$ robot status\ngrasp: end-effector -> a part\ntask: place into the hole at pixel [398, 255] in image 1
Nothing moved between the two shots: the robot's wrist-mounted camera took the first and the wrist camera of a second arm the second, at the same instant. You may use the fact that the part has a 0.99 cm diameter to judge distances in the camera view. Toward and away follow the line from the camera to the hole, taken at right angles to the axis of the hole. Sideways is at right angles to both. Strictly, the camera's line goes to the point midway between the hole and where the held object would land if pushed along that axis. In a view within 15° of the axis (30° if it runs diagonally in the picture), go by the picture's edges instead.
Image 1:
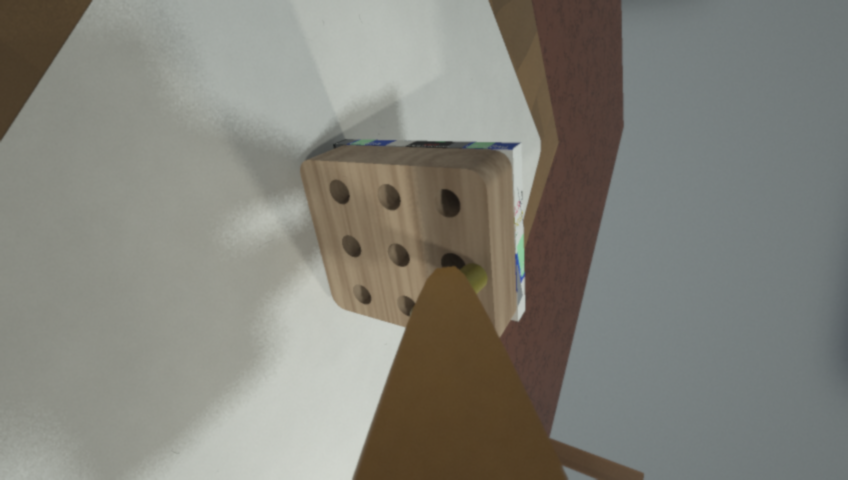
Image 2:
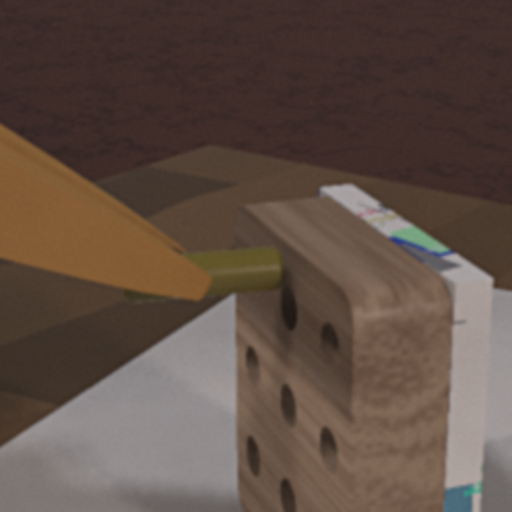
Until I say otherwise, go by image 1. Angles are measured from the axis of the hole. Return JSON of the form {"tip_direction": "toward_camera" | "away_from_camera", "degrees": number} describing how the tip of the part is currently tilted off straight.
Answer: {"tip_direction": "away_from_camera", "degrees": 5}
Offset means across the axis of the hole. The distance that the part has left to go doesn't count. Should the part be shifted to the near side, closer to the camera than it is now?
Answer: No
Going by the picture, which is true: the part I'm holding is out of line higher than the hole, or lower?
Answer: lower
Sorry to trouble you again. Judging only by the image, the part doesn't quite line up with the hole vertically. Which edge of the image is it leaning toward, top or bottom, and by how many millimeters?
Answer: Bottom, 25.3 mm
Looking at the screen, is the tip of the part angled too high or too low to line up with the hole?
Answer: Too low
